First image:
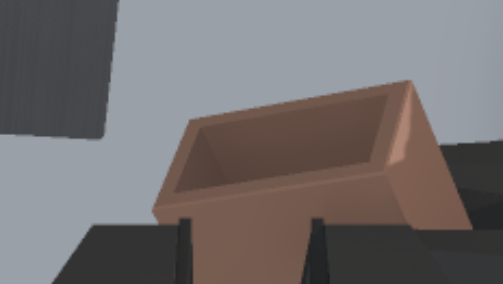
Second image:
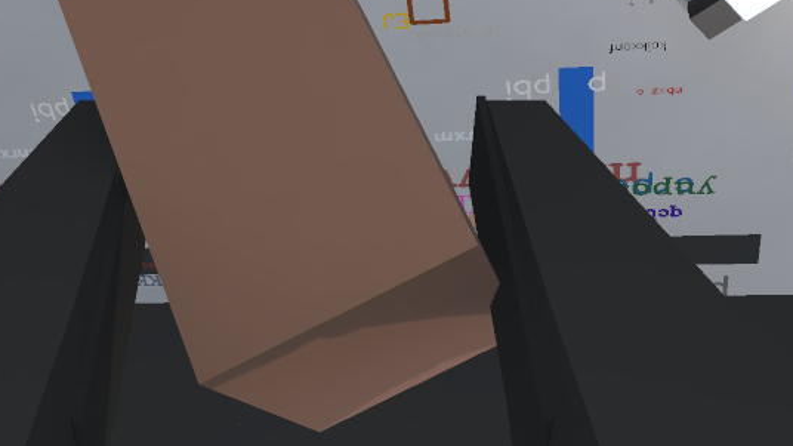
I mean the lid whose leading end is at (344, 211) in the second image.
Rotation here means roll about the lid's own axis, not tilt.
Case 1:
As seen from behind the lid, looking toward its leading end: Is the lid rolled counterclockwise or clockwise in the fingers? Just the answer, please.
Counterclockwise
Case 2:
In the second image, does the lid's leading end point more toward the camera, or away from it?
Away
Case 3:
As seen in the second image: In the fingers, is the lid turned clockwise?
No
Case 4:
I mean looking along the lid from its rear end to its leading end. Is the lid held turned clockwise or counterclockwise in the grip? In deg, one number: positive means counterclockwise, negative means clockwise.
23
